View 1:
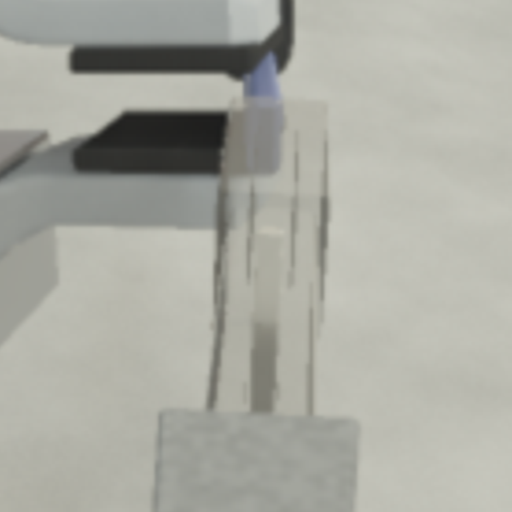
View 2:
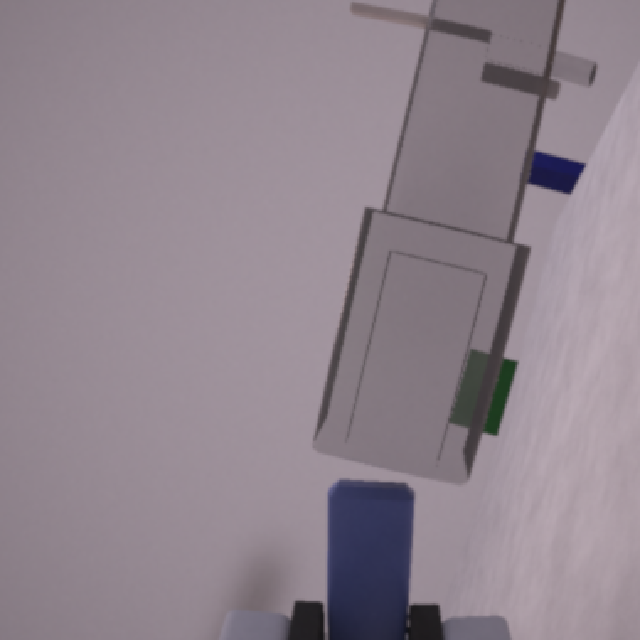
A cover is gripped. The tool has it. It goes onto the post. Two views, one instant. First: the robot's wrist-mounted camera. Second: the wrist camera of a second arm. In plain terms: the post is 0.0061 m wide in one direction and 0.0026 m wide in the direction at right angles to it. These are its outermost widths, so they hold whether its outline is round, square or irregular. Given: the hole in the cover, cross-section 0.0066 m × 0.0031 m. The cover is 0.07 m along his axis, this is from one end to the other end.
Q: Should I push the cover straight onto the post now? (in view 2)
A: Not yet. Tilt the cover's rear end 11° left and 3° away from the camera, pivoting on its leading end. Move the cover 1.3 mm left and 0.7 mm toward the camera. Then guide it straight on.
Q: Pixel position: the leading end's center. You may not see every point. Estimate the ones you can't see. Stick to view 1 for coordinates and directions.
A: (276, 162)
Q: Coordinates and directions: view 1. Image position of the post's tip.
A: (265, 138)
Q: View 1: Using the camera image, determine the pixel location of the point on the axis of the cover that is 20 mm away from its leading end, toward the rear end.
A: (267, 299)
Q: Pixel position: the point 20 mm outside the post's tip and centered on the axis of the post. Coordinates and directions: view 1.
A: (273, 211)
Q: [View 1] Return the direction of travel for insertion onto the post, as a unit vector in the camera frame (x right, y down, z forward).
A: [-0.02, -0.11, 0.99]
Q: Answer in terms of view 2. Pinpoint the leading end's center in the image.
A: (391, 452)
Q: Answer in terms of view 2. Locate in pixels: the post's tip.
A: (371, 484)
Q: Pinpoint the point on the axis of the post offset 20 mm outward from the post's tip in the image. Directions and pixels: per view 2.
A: (382, 192)
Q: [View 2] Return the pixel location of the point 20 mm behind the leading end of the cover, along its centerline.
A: (460, 169)
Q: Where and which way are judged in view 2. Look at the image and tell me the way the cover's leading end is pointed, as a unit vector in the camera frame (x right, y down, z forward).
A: [-0.23, 0.96, 0.14]
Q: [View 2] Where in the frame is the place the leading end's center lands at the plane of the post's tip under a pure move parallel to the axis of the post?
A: (390, 481)
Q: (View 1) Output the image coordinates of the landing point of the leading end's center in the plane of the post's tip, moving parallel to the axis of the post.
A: (275, 155)
